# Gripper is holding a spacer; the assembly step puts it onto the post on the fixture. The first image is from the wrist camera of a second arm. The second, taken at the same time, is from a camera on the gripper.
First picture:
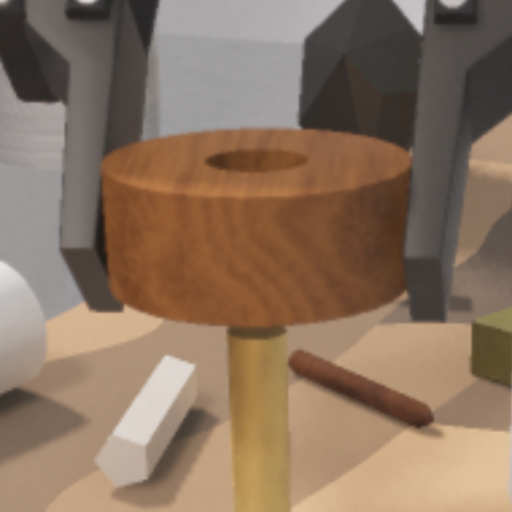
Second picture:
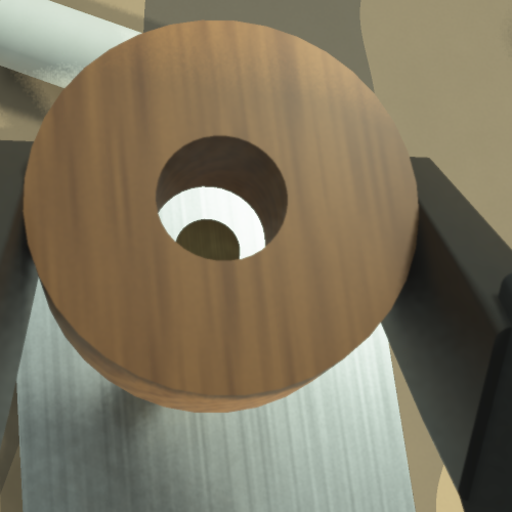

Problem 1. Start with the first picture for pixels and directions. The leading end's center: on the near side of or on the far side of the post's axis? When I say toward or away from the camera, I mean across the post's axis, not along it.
far side
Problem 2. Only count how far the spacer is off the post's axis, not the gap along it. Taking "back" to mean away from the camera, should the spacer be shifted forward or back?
forward
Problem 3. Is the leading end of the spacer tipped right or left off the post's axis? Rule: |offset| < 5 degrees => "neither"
neither
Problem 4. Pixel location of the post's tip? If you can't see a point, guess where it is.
(256, 330)
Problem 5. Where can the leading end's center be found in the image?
(260, 283)
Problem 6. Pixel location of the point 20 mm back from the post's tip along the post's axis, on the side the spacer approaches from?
(253, 209)
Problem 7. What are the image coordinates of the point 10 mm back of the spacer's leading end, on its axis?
(258, 222)
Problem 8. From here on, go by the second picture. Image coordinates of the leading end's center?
(207, 240)
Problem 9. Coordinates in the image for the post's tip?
(207, 250)
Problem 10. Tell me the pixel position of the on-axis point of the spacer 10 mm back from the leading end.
(214, 220)
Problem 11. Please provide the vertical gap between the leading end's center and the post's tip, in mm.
7.8
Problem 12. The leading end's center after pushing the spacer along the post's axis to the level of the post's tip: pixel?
(203, 255)
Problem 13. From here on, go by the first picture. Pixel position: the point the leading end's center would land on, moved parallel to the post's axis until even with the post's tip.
(261, 329)
